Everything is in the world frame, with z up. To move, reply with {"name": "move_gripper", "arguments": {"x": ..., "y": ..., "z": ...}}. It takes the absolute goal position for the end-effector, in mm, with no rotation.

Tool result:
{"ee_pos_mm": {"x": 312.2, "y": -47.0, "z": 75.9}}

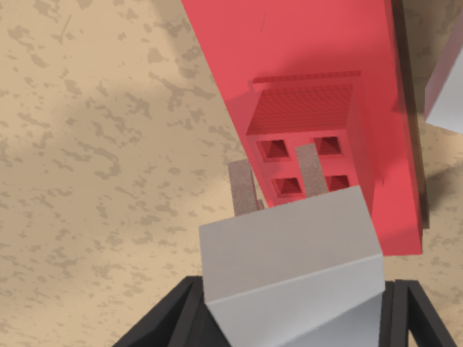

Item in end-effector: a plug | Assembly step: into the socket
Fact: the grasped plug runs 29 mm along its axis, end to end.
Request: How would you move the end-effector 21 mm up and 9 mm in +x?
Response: {"name": "move_gripper", "arguments": {"x": 321.2, "y": -47.0, "z": 96.9}}
